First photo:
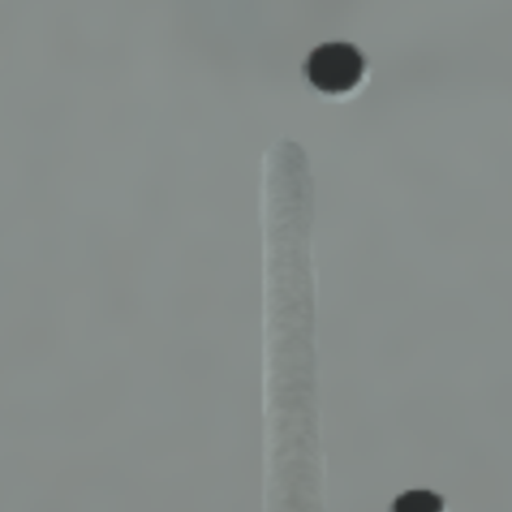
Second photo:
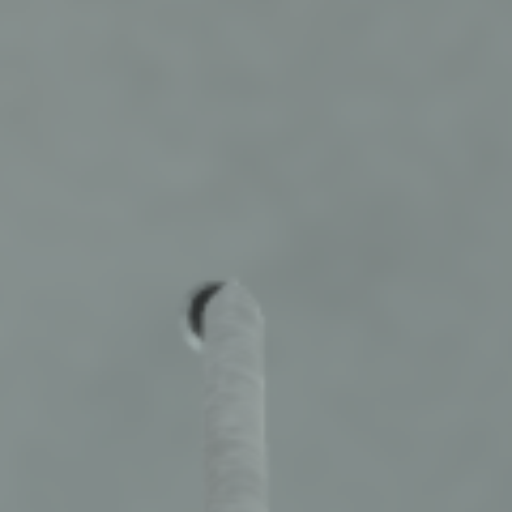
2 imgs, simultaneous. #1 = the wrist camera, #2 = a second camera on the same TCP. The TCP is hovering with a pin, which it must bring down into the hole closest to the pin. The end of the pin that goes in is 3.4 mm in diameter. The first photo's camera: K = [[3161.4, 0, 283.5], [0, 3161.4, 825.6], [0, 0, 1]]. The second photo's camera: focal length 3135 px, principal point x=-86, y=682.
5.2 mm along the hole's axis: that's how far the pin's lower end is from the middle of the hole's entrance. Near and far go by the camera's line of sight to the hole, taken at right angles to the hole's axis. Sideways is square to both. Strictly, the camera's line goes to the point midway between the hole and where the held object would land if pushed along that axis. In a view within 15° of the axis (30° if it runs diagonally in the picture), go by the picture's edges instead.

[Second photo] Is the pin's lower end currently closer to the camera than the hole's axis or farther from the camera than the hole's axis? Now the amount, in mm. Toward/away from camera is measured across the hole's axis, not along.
4.4 mm closer

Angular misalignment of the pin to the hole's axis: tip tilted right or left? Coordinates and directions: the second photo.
Left

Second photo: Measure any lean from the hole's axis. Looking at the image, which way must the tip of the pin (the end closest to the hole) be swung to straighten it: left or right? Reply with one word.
right

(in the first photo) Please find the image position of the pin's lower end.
x=284, y=138

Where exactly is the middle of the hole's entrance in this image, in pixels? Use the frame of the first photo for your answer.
x=336, y=72

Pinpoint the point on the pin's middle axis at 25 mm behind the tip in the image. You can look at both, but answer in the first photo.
x=288, y=284

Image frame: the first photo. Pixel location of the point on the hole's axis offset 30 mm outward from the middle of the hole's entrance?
x=371, y=320

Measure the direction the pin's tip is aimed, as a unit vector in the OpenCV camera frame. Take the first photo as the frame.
[-0.01, -0.55, 0.84]

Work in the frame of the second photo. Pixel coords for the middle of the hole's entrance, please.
x=218, y=319

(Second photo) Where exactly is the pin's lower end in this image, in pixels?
x=231, y=282

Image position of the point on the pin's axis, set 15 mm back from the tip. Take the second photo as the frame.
x=233, y=390

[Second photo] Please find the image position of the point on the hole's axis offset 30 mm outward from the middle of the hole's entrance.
x=126, y=493

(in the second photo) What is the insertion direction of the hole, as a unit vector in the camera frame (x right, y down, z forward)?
[0.25, -0.41, 0.88]

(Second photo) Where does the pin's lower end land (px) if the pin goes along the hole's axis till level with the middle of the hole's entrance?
x=245, y=256

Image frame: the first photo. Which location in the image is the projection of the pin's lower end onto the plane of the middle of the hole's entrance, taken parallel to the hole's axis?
x=280, y=98

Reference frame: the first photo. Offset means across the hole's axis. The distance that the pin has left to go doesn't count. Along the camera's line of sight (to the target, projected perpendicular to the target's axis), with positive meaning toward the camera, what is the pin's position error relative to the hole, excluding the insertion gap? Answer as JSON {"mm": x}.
{"mm": -1.4}

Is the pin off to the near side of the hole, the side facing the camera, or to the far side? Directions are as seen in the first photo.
far
